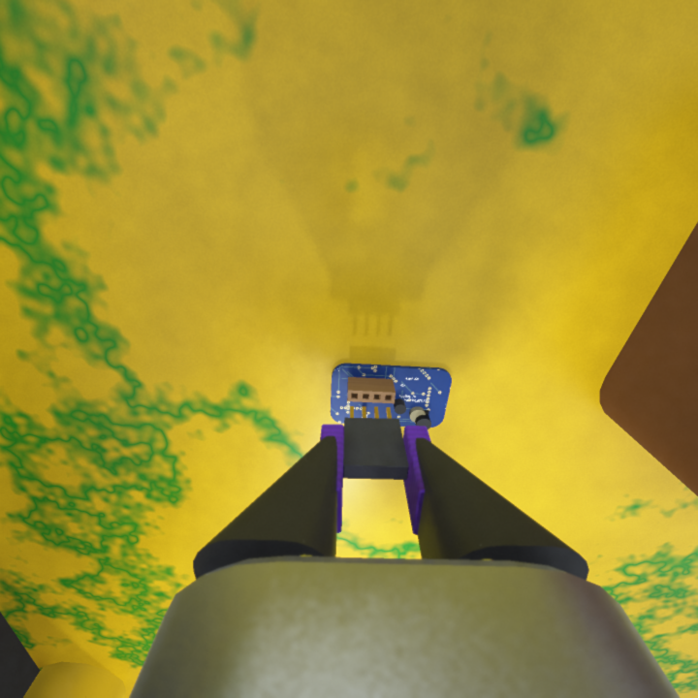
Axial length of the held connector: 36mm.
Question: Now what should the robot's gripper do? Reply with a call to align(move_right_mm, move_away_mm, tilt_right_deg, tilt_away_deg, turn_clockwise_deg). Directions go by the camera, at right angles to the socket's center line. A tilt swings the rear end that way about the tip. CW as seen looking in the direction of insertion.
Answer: align(1.0, 0.0, 0, 0, 2)
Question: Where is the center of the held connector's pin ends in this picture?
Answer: (369, 408)
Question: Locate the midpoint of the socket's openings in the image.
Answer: (371, 396)
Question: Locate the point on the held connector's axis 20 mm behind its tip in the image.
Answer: (372, 439)
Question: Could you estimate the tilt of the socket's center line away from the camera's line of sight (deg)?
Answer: 34
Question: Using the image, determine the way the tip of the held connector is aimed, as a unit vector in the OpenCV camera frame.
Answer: [0.01, -0.44, 0.90]
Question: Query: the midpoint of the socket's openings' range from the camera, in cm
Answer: 15.5 cm
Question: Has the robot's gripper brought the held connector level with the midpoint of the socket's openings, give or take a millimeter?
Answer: No
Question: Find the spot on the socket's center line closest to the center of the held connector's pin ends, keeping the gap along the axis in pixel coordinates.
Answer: (372, 407)
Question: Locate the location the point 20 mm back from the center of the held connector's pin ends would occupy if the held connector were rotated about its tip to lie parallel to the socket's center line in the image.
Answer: (372, 439)
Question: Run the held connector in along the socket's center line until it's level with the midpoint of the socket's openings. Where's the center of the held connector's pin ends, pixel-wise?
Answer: (369, 397)
